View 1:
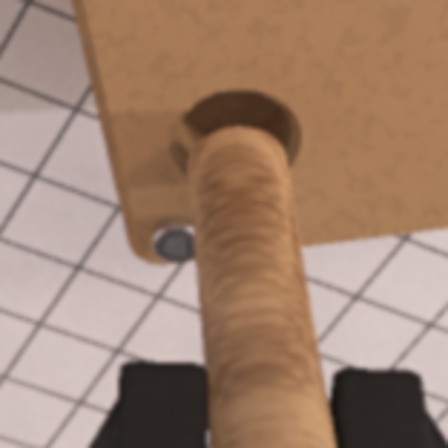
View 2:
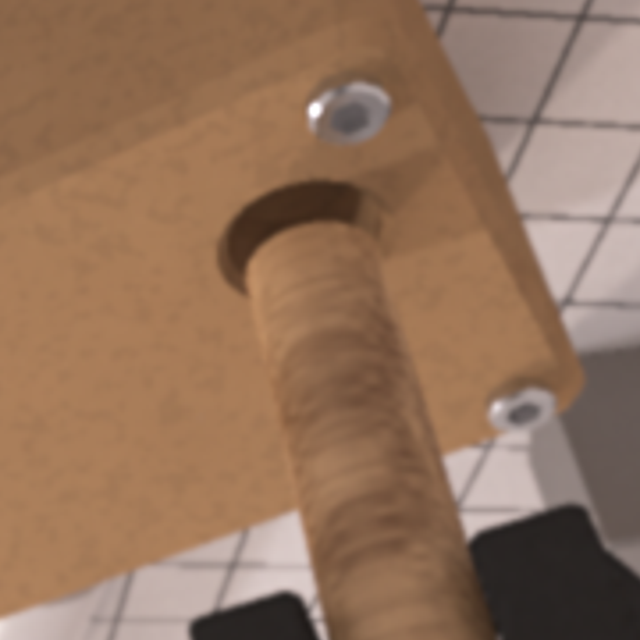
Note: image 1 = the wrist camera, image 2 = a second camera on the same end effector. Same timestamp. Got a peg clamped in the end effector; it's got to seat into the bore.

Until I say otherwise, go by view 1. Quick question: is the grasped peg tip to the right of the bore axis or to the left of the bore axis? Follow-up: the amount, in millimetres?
Left, 0.1 mm
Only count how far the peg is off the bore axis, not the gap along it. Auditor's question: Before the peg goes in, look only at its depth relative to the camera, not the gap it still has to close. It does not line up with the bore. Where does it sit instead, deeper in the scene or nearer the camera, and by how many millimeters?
Deeper in the scene, 0.6 mm
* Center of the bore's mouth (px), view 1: (235, 141)
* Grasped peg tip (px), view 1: (237, 165)
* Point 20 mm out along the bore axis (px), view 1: (253, 290)
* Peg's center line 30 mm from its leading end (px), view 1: (268, 413)
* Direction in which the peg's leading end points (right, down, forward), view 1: [0.00, -0.51, 0.86]
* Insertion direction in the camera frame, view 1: [0.00, -0.52, 0.85]
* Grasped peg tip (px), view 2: (313, 268)
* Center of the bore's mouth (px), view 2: (306, 245)
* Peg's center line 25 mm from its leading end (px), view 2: (393, 571)
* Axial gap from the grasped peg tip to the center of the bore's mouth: 2.9 mm
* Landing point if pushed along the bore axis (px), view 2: (305, 239)
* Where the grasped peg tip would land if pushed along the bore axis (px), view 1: (234, 145)
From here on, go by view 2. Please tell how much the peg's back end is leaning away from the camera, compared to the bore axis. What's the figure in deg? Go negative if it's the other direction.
+1
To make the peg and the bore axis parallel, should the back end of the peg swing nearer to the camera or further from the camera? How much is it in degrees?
Nearer, 1°
